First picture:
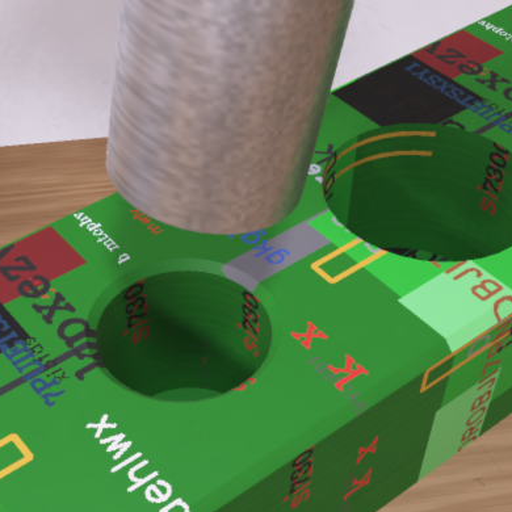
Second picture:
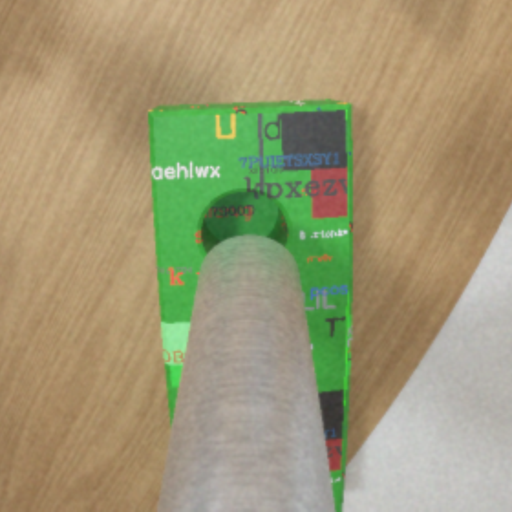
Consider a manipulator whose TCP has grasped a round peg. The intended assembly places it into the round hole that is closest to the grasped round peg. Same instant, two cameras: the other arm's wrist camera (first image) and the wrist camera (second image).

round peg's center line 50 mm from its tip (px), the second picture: (247,416)
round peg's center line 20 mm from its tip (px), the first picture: (232,23)
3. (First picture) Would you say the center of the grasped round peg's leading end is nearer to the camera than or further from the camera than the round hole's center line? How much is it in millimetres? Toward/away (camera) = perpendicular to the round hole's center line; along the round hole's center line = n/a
further, 2.4 mm
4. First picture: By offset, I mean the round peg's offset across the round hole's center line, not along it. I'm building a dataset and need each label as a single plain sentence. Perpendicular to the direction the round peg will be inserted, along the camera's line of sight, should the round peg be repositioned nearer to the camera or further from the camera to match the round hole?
It should be repositioned nearer to the camera.
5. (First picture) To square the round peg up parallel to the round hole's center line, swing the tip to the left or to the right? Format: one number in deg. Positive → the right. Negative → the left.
9.4
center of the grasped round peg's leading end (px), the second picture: (249,279)
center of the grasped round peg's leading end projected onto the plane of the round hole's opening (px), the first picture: (207,312)
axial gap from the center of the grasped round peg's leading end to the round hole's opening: 26.0 mm
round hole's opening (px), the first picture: (183,325)
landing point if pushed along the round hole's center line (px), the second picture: (244,248)
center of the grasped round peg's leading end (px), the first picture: (205,170)
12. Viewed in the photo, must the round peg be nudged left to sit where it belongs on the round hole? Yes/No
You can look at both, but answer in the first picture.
Yes
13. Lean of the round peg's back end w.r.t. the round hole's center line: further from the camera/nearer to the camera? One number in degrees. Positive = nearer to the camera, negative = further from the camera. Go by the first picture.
-2.5
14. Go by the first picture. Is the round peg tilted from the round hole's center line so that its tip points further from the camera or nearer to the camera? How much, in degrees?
nearer, 2.5°
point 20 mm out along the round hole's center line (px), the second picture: (248,256)
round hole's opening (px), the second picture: (244,235)
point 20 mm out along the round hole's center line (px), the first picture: (179,220)
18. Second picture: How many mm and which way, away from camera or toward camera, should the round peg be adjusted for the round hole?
4.3 mm toward the camera.
